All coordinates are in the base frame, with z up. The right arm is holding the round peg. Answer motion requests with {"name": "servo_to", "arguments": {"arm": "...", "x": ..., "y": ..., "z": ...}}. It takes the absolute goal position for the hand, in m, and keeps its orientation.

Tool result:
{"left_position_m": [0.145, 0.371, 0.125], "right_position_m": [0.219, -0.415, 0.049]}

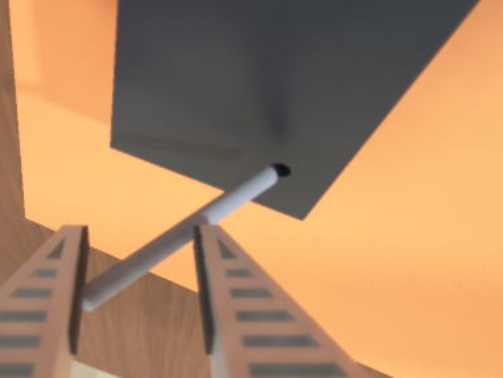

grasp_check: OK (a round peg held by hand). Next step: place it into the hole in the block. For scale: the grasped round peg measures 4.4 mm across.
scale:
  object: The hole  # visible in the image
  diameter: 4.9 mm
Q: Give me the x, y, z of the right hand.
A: [0.219, -0.415, 0.049]
